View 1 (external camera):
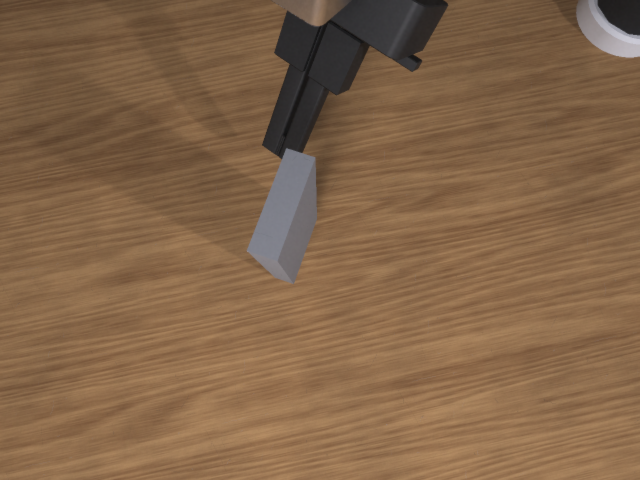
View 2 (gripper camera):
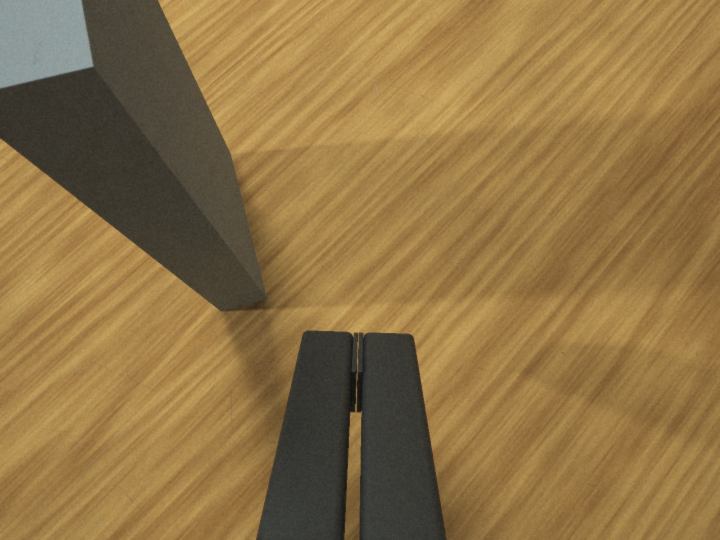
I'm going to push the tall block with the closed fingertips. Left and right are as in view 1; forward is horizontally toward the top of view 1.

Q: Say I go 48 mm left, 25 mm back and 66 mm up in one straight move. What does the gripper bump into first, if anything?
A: Nothing
